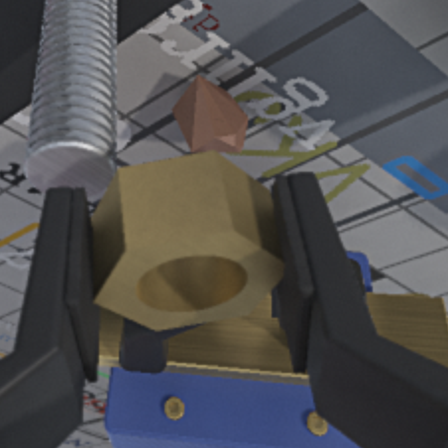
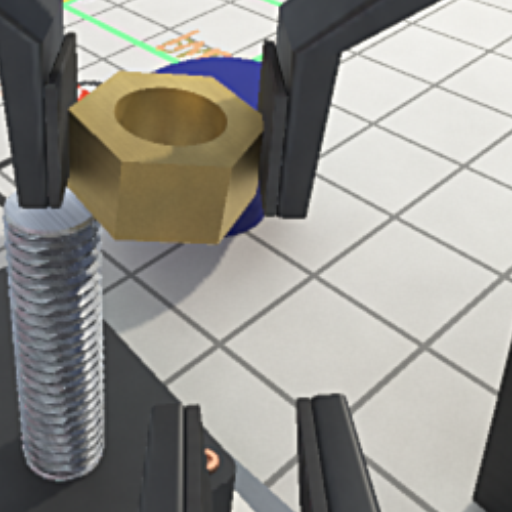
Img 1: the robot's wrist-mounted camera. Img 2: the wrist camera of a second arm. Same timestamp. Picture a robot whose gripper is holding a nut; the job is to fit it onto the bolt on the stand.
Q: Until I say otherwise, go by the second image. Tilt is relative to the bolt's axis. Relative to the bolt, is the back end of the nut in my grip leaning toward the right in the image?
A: Yes
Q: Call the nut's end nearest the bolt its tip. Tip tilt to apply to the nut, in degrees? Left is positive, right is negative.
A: -4°
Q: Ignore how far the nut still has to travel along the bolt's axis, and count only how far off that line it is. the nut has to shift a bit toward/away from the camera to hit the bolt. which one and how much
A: away, 4.5 mm
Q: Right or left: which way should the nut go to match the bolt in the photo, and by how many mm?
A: Left, 17.2 mm
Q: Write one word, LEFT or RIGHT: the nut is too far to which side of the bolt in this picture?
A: RIGHT
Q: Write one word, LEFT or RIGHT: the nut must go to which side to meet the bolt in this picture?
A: LEFT
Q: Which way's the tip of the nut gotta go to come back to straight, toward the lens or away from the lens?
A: Toward
